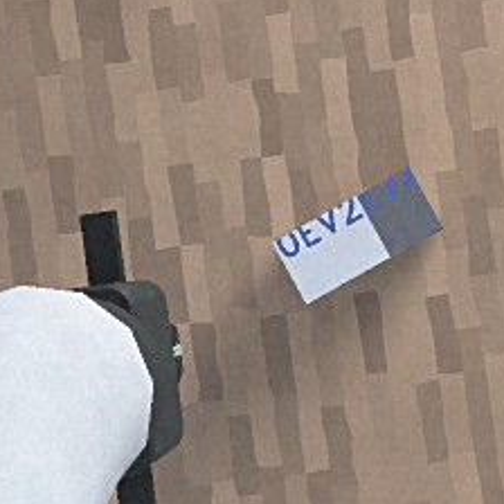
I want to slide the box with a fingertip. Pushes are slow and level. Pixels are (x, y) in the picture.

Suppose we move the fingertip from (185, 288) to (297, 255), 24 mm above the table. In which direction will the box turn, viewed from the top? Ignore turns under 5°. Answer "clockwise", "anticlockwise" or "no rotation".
no rotation
